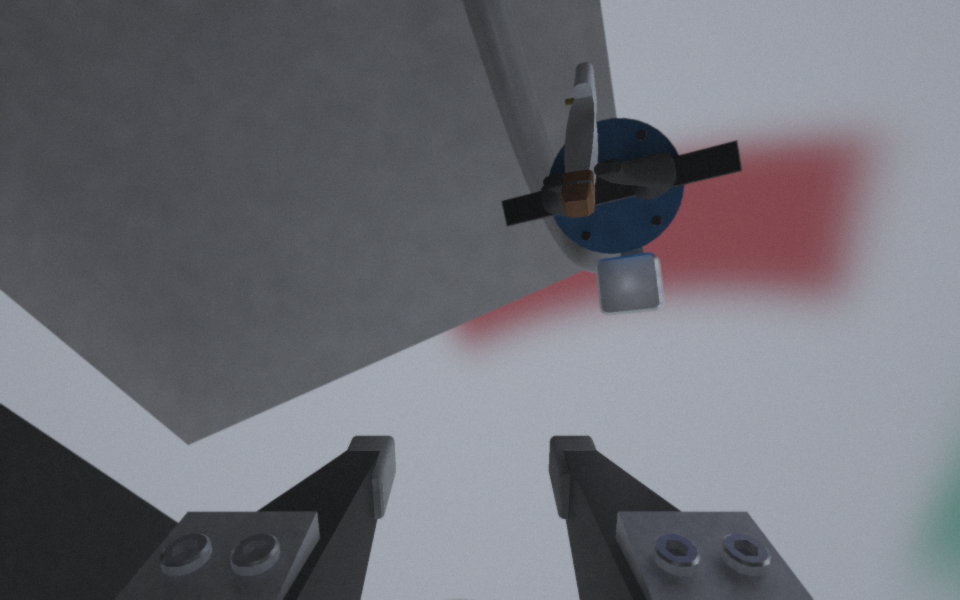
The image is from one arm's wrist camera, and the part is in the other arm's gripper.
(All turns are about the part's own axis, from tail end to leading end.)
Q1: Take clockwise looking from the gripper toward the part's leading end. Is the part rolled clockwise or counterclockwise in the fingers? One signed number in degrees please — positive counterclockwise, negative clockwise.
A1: +6.7
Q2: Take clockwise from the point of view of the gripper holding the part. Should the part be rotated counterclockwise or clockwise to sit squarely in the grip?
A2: clockwise
